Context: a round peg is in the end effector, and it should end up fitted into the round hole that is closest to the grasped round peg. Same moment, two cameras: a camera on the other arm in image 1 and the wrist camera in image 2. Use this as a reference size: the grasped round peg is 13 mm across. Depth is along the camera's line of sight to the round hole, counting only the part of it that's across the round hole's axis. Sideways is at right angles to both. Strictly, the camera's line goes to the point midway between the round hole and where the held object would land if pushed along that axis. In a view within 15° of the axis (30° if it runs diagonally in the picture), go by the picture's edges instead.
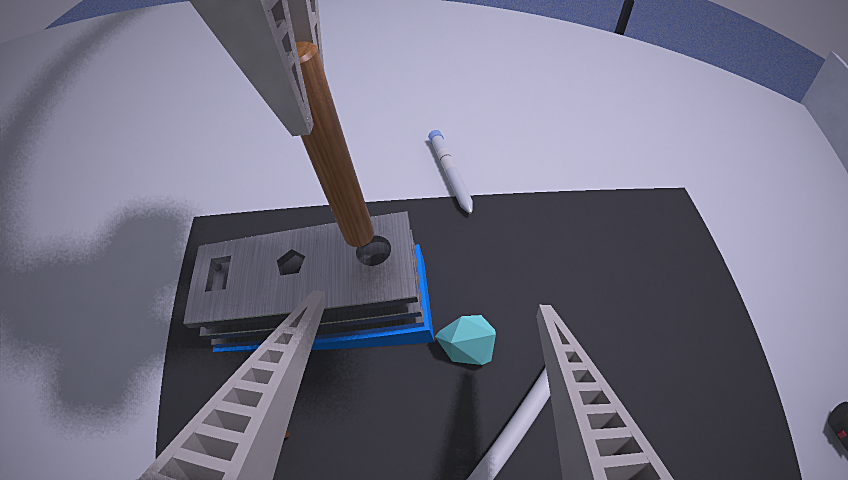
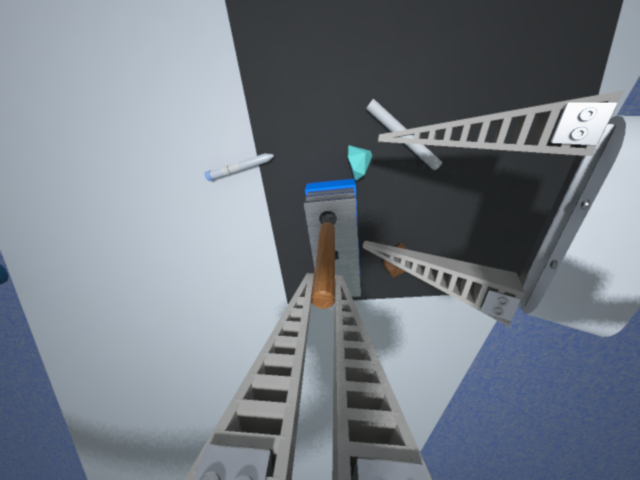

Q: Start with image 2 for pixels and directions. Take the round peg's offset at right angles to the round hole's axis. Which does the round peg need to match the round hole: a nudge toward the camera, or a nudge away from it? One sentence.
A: It needs a nudge toward the camera.
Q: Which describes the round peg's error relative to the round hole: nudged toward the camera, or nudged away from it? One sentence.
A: It's nudged away from the camera.
